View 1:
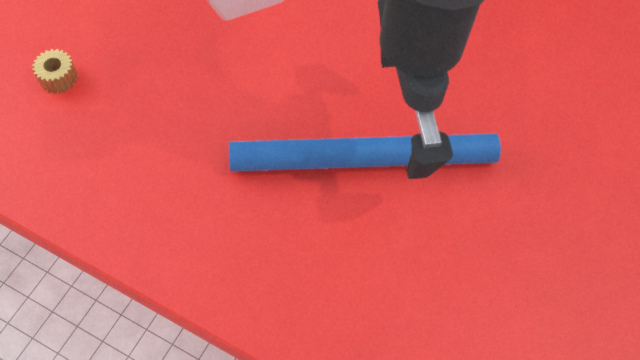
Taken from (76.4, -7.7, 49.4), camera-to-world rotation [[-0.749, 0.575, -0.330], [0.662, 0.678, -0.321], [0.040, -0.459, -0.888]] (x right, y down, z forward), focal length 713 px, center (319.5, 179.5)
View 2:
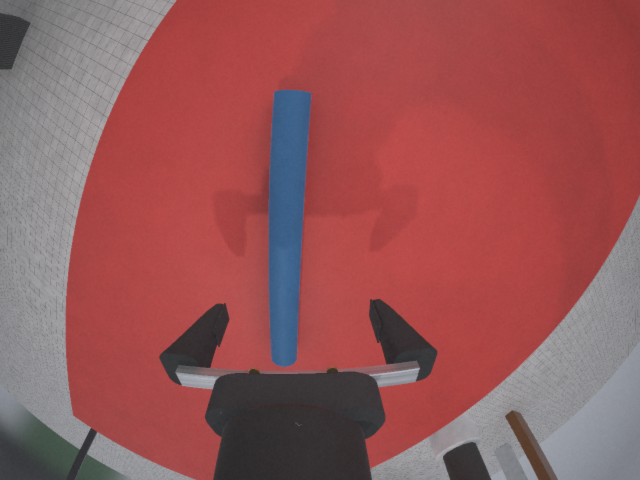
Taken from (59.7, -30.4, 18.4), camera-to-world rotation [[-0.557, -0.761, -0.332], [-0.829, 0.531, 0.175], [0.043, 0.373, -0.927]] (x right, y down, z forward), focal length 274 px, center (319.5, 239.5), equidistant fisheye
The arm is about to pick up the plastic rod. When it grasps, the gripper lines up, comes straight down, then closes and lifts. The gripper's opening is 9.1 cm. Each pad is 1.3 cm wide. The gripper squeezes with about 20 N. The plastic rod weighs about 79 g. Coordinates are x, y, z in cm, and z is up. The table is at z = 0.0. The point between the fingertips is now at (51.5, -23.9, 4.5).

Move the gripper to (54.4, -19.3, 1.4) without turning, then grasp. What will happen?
A finger hits the plastic rod on the way in.
